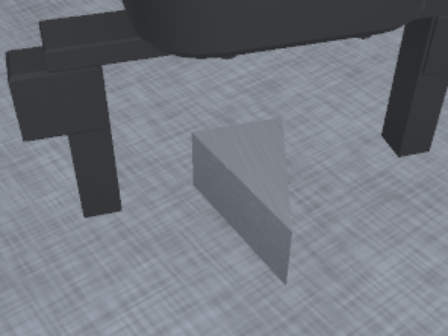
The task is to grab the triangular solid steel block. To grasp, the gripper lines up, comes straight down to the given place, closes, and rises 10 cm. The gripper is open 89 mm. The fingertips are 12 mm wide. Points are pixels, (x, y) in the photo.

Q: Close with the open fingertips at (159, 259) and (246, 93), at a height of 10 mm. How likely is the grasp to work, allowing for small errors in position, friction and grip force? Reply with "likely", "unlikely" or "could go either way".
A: could go either way
